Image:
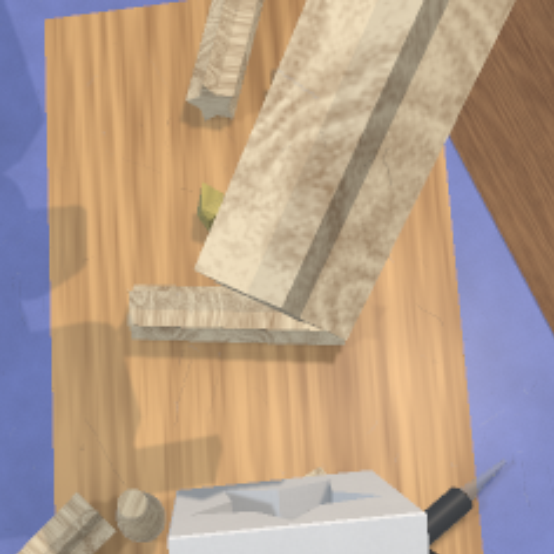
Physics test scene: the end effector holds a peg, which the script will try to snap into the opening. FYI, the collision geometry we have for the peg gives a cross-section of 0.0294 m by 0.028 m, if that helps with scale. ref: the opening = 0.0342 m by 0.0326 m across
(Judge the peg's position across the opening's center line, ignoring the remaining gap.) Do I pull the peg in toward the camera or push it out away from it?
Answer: Pull it in toward the camera, 3.6 mm.
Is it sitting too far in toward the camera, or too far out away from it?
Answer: Too far out away from it
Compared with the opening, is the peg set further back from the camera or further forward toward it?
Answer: Further back
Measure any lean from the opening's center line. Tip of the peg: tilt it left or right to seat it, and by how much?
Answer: Right by 30.3°
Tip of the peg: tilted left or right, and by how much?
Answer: Left by 30.3°
